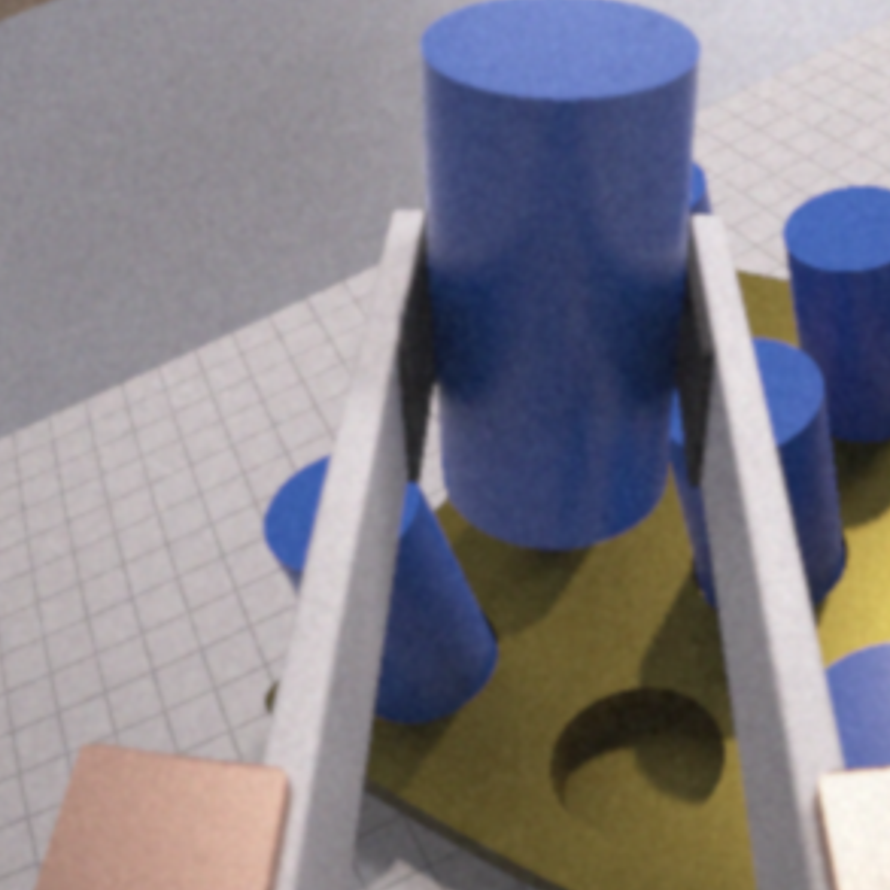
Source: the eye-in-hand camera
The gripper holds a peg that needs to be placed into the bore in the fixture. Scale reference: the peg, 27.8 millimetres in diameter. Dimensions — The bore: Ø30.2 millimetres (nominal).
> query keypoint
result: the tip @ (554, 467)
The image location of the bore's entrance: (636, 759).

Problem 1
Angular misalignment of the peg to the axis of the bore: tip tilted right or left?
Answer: Left
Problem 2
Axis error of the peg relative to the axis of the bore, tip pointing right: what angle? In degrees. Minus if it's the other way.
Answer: -14
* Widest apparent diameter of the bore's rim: 178 px
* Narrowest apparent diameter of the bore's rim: 146 px
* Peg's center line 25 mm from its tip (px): (556, 302)
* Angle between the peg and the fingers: 90°
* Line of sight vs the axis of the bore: 30°
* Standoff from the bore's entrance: 75.7 mm
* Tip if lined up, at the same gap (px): (523, 471)
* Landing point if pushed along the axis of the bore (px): (659, 756)
